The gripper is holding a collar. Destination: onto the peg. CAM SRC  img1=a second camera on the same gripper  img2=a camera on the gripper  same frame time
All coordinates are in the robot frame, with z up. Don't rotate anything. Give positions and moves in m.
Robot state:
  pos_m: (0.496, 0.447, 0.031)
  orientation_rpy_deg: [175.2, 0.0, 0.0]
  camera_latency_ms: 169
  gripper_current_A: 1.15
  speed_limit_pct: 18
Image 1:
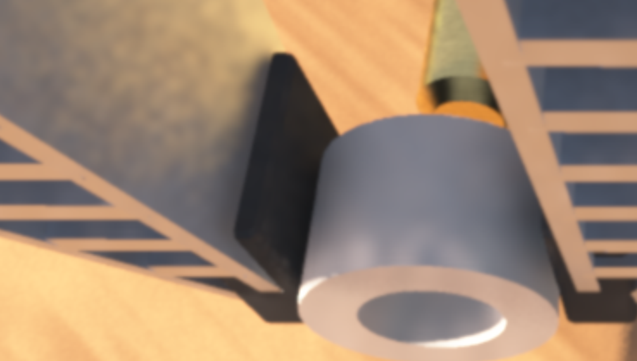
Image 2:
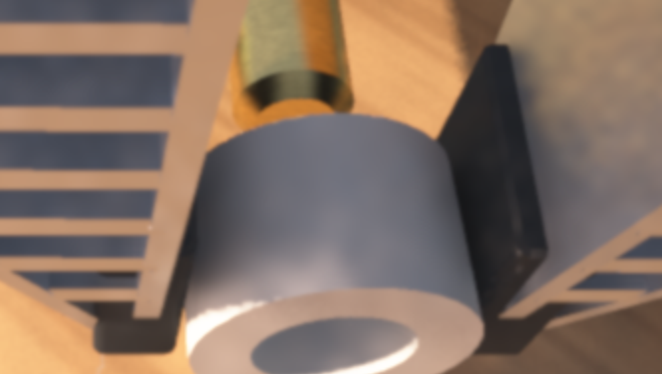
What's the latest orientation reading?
[175.2, 0.0, 0.0]
